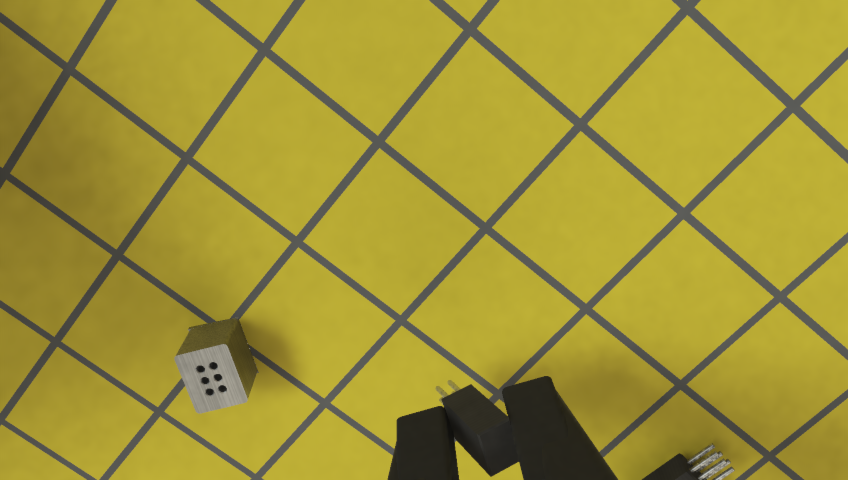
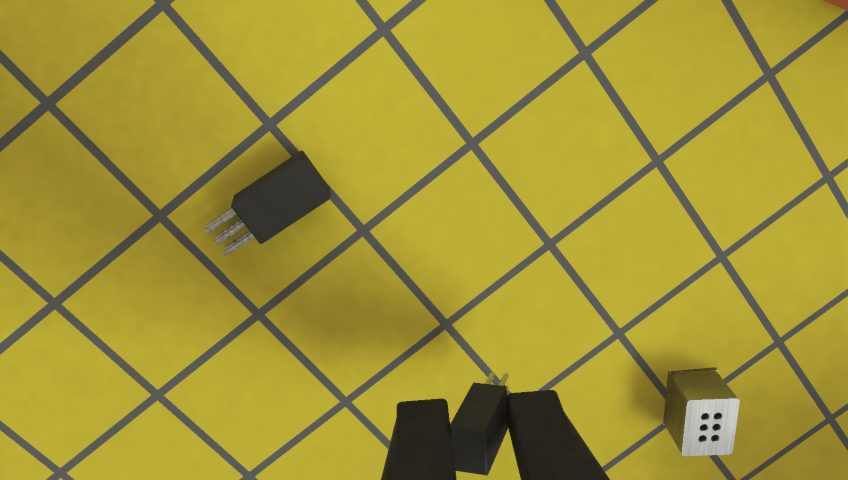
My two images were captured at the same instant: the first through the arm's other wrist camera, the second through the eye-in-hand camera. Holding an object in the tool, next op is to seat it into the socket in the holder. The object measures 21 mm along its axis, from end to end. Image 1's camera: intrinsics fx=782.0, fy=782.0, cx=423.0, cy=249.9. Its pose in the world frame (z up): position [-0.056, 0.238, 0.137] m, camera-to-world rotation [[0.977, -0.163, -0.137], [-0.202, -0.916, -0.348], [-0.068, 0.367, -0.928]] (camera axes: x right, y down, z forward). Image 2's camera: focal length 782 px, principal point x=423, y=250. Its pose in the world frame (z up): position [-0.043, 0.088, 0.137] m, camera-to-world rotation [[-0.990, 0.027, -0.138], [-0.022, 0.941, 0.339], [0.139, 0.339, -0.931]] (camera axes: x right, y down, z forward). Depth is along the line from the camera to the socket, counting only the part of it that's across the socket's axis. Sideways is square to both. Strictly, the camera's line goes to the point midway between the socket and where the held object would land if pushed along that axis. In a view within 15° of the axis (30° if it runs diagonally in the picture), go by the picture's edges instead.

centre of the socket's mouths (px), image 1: x=211, y=379
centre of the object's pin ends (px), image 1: x=447, y=396
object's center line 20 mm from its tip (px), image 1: x=497, y=444
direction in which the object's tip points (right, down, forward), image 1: [-0.38, -0.23, 0.90]
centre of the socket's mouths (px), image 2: x=710, y=427
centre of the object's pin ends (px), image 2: x=499, y=387
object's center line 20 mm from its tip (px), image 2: x=470, y=447
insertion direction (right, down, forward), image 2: [-0.03, -0.34, 0.94]
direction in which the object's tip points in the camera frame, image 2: [0.33, -0.34, 0.88]
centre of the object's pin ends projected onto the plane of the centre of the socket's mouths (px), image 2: x=497, y=376
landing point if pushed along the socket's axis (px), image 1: x=446, y=386
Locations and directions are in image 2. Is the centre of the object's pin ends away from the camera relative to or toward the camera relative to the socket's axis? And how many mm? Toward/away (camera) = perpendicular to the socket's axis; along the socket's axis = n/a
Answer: toward, 30.0 mm
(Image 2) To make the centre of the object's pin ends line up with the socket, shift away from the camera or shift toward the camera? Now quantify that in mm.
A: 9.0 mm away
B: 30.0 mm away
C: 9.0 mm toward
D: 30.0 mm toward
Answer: B
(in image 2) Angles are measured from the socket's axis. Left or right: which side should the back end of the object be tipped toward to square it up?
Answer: Right
